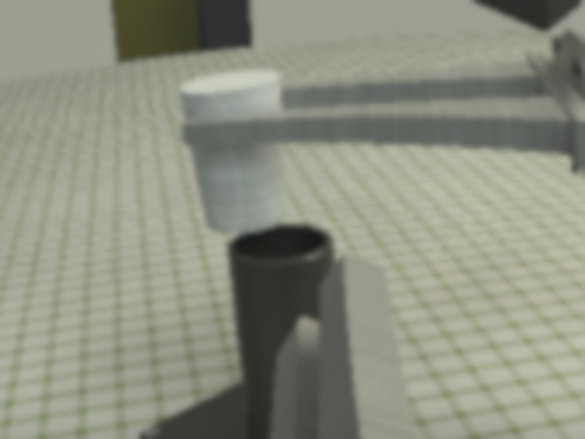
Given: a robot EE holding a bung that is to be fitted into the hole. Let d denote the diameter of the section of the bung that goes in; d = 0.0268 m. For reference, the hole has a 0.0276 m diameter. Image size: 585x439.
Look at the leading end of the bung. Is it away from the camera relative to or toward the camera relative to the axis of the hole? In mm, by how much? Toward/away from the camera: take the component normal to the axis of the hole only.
Unclear from this view: somewhere between 5.0 mm toward and 7.0 mm away. I'd look again from closer, or from another side.

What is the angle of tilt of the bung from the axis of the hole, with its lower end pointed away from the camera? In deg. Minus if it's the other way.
-1

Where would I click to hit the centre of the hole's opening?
(280, 241)

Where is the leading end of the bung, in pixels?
(246, 218)

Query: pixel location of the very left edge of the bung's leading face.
(206, 223)

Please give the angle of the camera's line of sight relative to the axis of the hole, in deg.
69

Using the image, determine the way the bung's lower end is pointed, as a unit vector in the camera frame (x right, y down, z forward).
[0.07, 0.86, 0.51]

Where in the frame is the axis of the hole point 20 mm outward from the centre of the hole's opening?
(275, 177)
